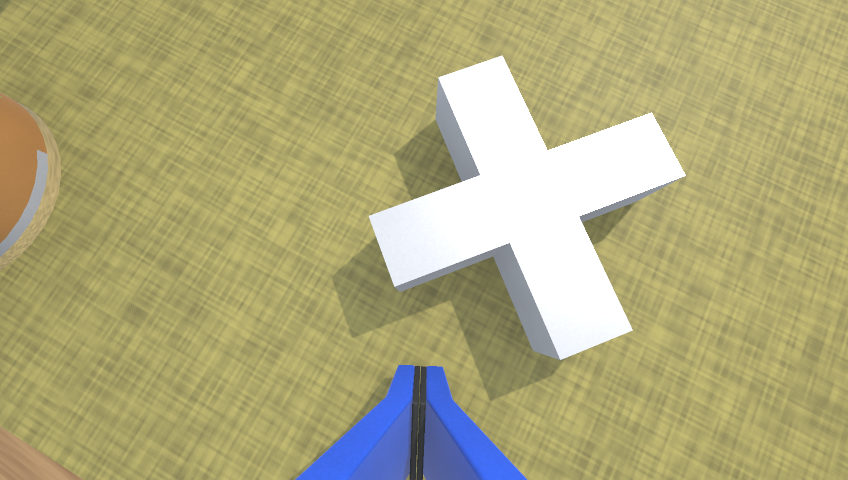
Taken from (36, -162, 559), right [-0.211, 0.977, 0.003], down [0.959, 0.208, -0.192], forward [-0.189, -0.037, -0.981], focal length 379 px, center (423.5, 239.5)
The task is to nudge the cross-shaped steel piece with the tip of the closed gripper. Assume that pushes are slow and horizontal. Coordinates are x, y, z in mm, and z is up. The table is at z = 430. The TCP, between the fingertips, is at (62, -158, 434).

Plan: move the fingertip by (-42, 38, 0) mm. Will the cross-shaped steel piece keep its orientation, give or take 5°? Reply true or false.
false

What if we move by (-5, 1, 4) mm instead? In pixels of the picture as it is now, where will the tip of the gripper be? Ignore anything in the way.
(427, 385)

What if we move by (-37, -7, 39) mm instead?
(421, 265)
